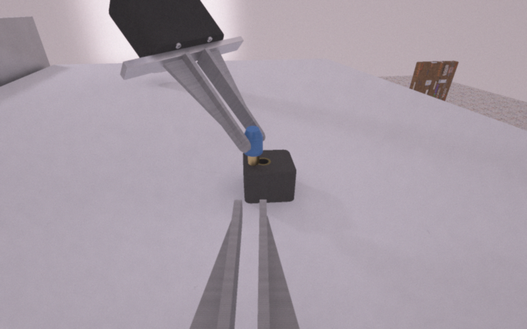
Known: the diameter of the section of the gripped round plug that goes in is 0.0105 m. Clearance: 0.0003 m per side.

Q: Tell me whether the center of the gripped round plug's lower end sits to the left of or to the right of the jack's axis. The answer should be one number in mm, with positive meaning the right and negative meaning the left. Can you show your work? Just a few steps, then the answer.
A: Tip at (253, 163), jack at (263, 161)
Gap along the axis ≈ 2.1 mm
Pushed straight in, it lands at (253, 165)
Its miss has a component of 9.3 px to the left
Scale that way ≈ 1.04 px/mm
Offset = 9.3 / 1.04 = 8.9 mm
=> -8.9

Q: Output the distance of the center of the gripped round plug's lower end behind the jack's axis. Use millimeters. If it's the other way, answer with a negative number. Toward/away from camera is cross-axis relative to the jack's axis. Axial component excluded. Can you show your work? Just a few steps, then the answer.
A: Tip at (253, 163), jack at (263, 161)
Gap along the axis ≈ 2.1 mm
Pushed straight in, it lands at (253, 165)
Its miss has a component of 4.2 px toward the viewer
Scale that way ≈ 0.51 px/mm
Offset = 4.2 / 0.51 = 8.2 mm
=> -8.2

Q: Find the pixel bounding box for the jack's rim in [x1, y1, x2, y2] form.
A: [257, 158, 268, 164]

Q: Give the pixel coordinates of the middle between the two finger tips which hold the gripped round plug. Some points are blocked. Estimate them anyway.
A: (255, 146)

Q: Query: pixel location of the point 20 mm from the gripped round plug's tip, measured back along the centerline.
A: (253, 145)

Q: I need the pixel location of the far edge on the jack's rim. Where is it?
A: (263, 158)

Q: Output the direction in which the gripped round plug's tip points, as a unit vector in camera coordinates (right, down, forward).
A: [0.00, 0.80, 0.60]

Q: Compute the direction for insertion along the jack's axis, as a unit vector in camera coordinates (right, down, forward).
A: [-0.01, 0.87, 0.50]

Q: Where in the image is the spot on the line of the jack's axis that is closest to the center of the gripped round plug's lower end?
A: (263, 159)
